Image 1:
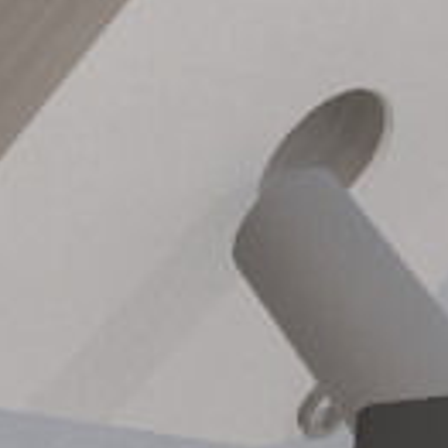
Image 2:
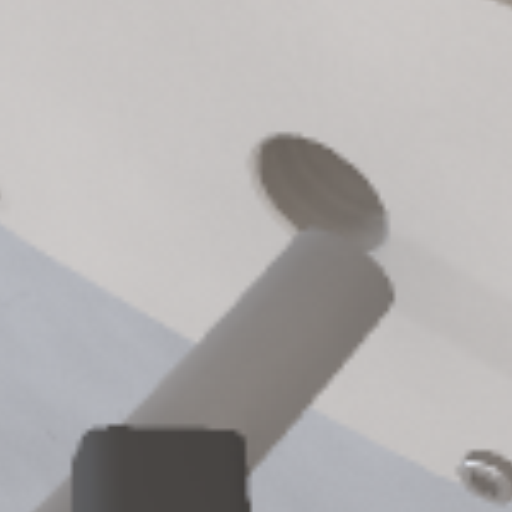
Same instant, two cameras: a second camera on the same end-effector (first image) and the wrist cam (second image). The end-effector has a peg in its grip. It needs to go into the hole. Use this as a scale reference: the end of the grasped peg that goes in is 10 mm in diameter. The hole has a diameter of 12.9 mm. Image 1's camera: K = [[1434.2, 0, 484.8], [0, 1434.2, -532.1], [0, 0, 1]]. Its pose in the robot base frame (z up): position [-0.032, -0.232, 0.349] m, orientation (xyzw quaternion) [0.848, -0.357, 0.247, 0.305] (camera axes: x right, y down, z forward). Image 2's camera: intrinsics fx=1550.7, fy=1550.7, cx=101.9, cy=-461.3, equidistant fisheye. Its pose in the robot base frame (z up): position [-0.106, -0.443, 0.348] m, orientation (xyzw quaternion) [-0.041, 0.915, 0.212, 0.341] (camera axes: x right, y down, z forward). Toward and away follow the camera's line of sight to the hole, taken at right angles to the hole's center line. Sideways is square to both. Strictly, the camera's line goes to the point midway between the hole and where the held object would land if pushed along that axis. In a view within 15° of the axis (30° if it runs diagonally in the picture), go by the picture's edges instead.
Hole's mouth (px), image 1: (327, 160)
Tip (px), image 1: (286, 221)
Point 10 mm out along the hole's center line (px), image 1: (396, 244)
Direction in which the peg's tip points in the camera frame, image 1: [-0.62, -0.33, 0.71]
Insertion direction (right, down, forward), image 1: [-0.64, -0.34, 0.69]
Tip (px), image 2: (342, 273)
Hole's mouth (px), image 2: (317, 199)
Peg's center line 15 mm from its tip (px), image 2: (232, 398)
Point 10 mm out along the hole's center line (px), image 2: (246, 276)
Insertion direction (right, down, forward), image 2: [0.64, -0.36, 0.68]
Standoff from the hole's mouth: 2.9 mm
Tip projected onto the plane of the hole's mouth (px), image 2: (361, 250)
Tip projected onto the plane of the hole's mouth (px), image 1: (267, 196)
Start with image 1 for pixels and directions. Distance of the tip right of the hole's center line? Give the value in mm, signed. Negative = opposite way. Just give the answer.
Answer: -5.3
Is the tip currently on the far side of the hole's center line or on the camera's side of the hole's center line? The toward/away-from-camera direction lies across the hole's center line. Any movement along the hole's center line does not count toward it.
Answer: Camera's side
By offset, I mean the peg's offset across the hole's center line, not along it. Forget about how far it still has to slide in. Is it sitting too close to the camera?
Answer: Yes
